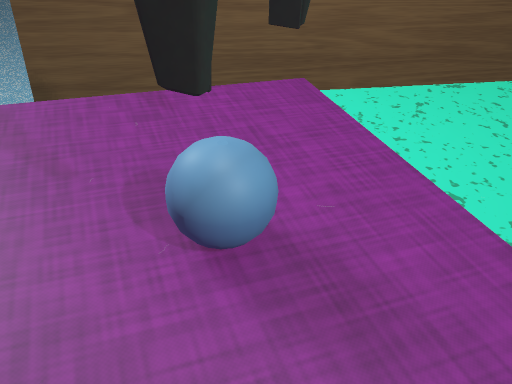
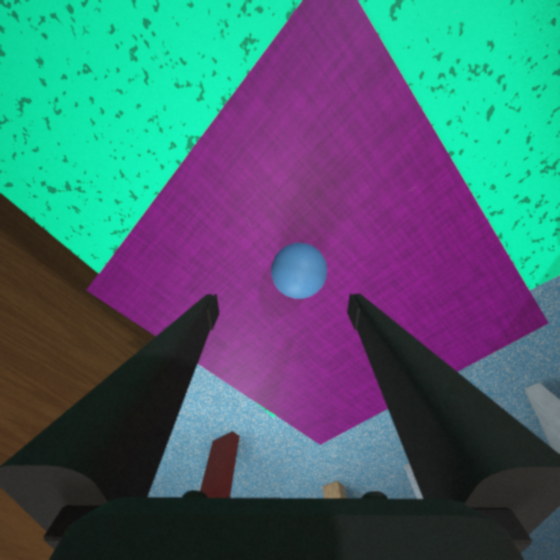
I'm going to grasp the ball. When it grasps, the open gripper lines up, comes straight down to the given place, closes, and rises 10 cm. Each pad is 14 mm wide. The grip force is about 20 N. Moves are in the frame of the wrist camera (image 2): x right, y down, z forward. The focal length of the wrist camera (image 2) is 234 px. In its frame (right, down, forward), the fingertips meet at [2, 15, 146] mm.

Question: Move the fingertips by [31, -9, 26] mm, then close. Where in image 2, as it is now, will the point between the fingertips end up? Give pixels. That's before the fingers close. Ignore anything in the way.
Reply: [324, 287]

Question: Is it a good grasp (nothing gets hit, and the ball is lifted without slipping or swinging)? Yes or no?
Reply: No

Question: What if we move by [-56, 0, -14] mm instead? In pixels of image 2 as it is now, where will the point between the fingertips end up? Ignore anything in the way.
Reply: [185, 306]

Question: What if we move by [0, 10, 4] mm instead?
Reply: [282, 319]

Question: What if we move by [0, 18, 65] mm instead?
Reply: [282, 315]

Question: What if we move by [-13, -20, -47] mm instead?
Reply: [253, 266]
